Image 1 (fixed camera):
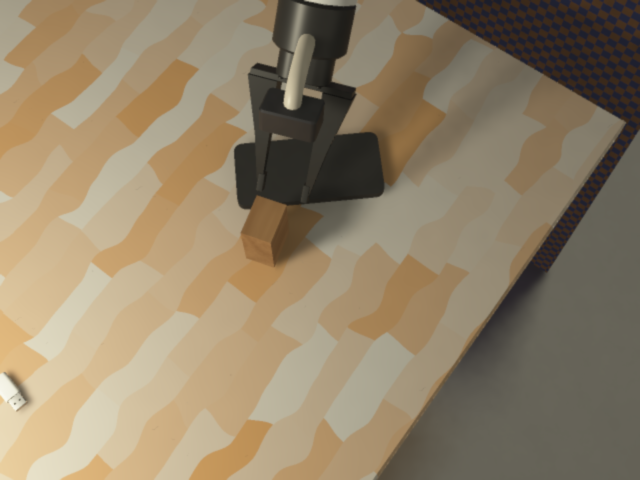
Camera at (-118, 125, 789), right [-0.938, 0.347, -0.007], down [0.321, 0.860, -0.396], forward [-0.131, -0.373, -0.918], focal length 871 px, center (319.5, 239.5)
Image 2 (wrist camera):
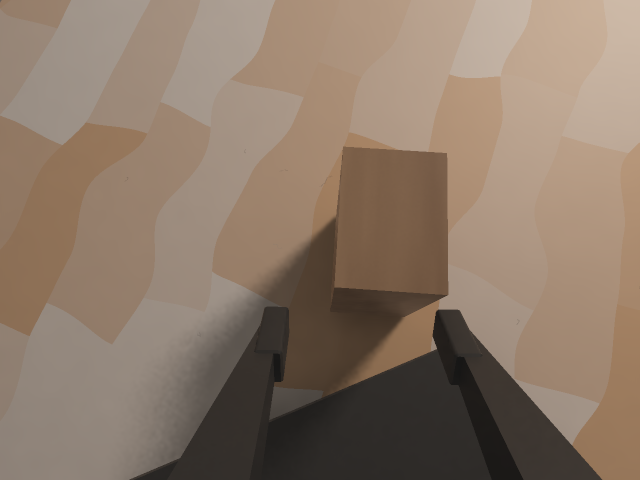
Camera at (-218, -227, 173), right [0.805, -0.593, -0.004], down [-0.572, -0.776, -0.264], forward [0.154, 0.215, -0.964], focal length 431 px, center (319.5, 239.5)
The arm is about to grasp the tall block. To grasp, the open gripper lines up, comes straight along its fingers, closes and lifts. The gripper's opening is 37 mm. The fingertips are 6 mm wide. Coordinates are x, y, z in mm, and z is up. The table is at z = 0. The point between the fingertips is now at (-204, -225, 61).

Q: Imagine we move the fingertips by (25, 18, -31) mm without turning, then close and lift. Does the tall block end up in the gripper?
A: Yes.

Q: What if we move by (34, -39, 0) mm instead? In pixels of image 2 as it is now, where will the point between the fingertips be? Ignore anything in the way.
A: (566, 367)

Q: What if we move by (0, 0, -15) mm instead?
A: (356, 326)
